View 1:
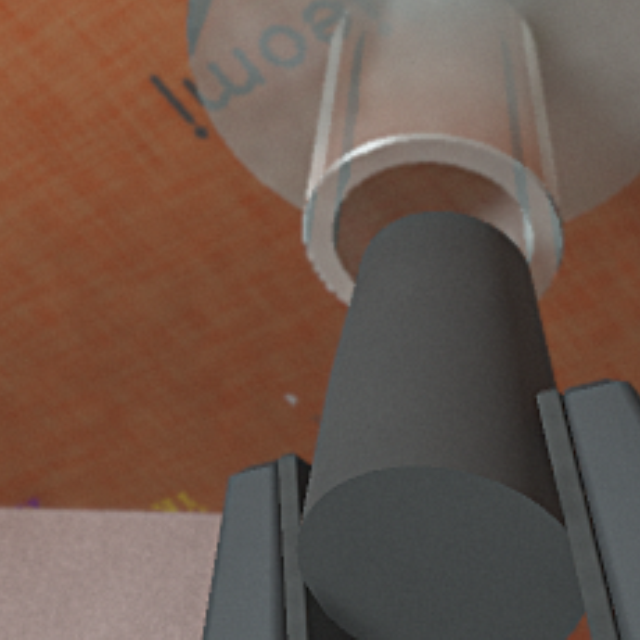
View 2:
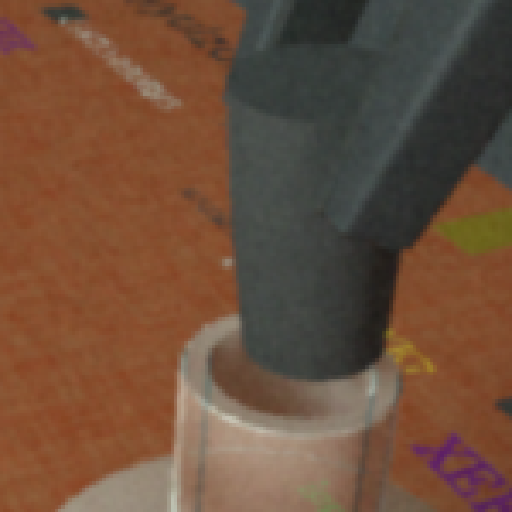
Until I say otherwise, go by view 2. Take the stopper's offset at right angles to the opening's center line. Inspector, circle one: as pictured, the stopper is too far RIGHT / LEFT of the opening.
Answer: Right
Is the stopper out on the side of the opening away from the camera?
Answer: Yes
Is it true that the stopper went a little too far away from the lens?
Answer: Yes
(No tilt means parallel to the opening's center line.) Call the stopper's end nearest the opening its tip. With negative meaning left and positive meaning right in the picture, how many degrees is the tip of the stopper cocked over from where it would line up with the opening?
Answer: 4°
